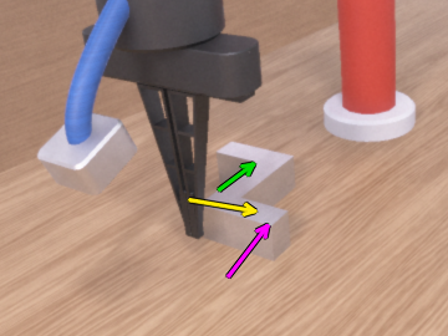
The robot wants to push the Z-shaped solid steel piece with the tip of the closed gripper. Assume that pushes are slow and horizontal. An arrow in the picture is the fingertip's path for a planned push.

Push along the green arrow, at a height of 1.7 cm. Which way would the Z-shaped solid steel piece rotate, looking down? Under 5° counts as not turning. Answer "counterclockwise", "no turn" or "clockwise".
clockwise
